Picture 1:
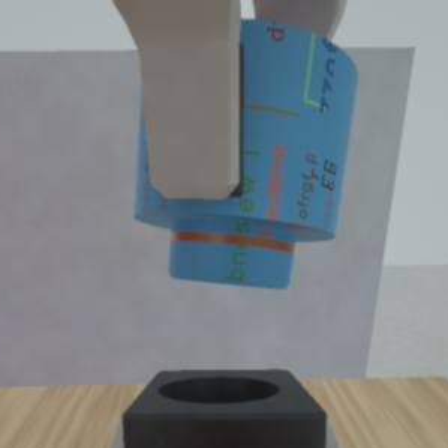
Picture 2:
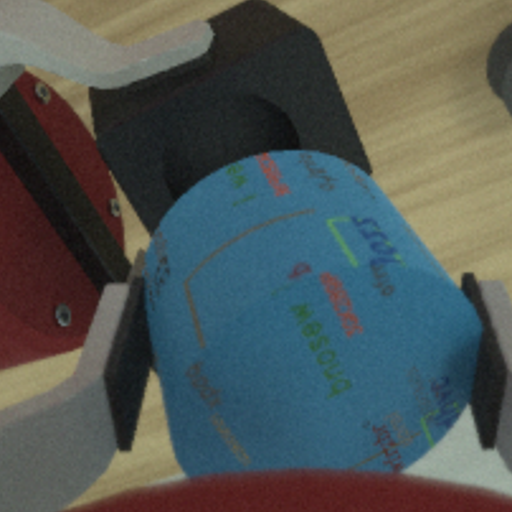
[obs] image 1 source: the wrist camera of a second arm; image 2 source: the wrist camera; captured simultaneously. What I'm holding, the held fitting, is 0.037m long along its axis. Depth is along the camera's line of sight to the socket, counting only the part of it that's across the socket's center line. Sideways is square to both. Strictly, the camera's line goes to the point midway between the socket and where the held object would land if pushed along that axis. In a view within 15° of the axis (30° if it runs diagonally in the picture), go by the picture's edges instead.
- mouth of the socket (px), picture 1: [219, 388]
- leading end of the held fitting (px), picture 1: [228, 283]
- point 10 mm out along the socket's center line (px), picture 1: [218, 342]
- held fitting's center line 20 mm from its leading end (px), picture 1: [239, 178]
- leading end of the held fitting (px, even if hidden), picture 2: [257, 229]
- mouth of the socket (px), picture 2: [233, 161]
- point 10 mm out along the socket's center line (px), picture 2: [246, 182]
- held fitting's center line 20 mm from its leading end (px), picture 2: [293, 308]
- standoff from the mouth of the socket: 22.2 mm
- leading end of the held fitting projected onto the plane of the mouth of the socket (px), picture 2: [227, 176]
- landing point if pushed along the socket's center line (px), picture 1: [229, 390]

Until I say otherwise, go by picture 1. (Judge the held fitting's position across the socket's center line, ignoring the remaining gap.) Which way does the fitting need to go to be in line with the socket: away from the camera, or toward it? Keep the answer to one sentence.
It needs to go away from the camera.

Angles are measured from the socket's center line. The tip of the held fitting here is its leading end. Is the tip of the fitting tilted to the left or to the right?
The tip is tilted to the left.

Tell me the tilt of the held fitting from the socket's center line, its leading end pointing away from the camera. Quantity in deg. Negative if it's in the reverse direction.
3

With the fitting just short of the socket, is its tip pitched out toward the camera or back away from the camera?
Back away from the camera

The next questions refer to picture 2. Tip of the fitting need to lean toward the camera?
No

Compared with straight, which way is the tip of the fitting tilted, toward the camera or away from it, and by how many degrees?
Toward the camera, 6°
